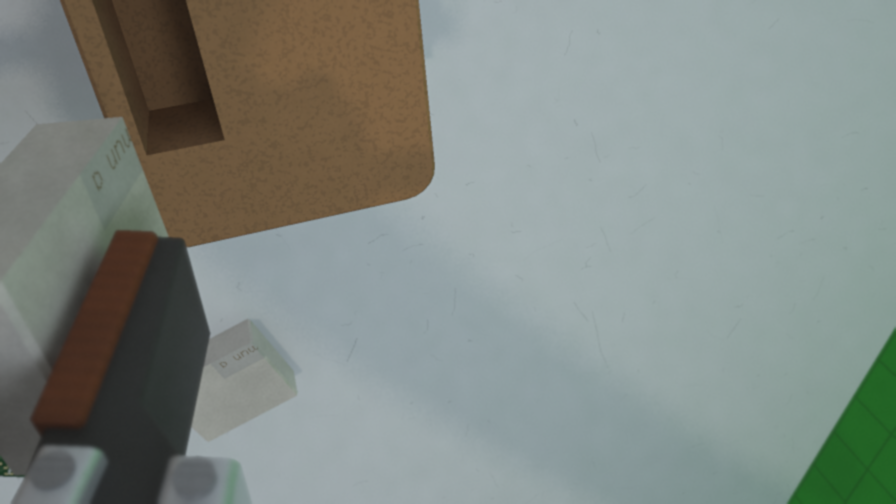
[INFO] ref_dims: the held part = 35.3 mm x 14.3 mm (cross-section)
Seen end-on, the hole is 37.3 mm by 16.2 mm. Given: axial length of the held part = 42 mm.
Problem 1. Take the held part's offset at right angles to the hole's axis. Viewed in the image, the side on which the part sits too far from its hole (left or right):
Left
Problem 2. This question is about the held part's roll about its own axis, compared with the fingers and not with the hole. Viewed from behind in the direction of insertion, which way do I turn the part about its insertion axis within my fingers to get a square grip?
Clockwise
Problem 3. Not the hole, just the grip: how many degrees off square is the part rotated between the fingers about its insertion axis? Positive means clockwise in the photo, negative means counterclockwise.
-8°
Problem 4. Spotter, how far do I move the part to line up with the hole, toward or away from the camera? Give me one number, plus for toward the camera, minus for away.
+15.5 mm
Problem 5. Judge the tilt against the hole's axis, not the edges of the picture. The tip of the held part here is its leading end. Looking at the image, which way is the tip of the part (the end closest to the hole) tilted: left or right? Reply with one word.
right
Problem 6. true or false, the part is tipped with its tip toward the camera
true
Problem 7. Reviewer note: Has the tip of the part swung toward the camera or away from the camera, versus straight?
The tip has swung 6° toward the camera.
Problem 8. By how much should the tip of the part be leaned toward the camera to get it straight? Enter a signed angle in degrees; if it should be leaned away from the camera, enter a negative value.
-6°
